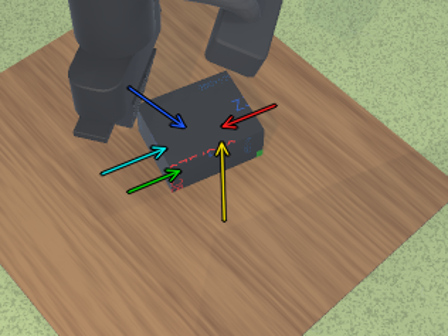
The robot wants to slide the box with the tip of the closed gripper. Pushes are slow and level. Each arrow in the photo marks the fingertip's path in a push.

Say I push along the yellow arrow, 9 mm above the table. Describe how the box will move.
It slides, and turns counterclockwise by about 25° (seen from above).
